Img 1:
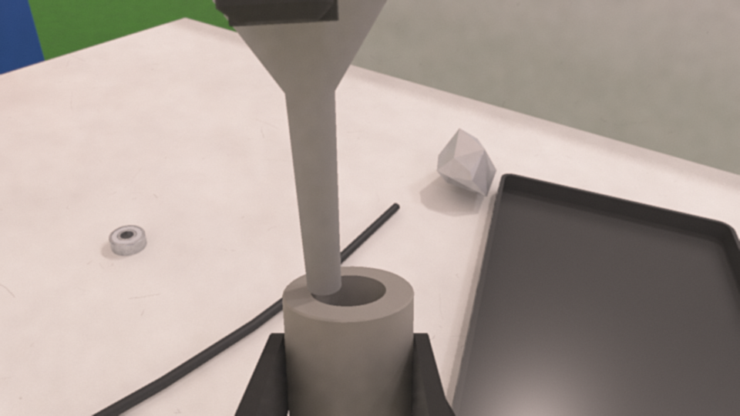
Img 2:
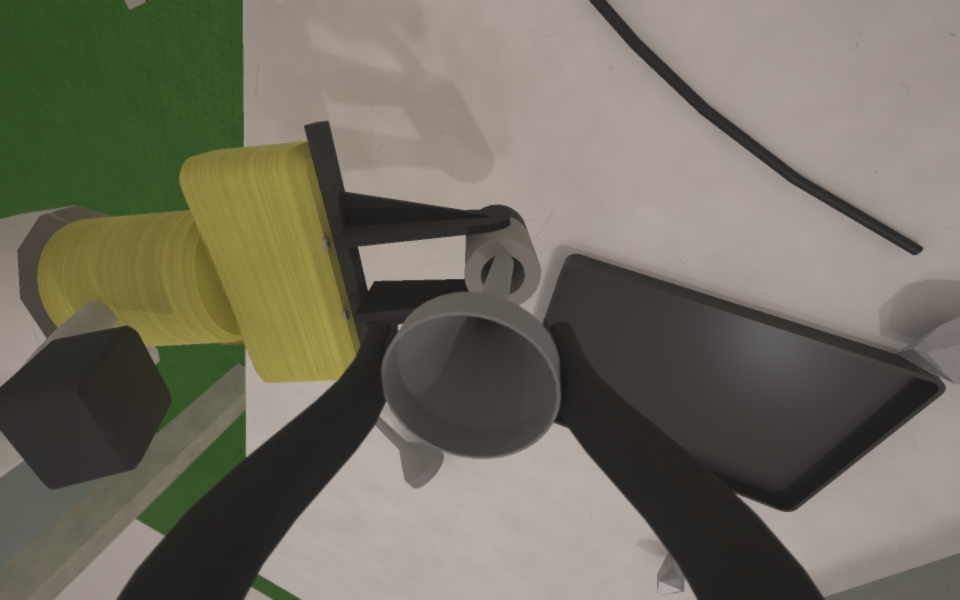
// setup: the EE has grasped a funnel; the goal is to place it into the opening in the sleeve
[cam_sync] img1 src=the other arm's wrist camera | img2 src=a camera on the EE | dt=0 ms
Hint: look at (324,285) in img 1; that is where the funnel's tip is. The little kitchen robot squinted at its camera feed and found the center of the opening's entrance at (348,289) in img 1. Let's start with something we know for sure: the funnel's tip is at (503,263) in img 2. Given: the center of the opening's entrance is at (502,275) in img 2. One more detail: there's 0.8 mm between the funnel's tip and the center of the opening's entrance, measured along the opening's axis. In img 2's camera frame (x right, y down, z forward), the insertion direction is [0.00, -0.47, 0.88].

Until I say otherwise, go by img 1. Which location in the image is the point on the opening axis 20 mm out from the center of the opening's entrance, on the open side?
(346,207)
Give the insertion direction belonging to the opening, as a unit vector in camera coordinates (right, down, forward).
[0.01, 0.96, 0.27]
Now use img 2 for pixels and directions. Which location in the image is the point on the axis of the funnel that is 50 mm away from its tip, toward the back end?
(486,325)
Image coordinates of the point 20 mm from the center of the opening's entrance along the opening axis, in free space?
(506,298)
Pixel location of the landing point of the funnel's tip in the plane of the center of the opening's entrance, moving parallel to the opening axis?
(503,262)
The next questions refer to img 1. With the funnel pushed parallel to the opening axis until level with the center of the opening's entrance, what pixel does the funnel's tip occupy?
(324,289)
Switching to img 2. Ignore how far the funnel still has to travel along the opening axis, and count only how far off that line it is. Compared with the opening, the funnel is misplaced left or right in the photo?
Right
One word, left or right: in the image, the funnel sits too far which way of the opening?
right
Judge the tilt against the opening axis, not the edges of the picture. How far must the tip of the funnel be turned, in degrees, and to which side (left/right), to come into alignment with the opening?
9 degrees, left
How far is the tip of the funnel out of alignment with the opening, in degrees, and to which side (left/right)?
9 degrees, right
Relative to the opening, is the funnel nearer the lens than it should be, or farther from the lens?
Nearer
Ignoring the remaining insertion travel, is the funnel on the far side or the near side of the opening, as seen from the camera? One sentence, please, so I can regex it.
It is on the near side.
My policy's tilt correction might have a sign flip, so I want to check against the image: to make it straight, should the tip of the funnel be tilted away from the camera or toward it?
The tip should be tilted toward the camera.
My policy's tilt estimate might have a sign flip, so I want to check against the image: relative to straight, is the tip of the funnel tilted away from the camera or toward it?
The tip is tilted away from the camera.
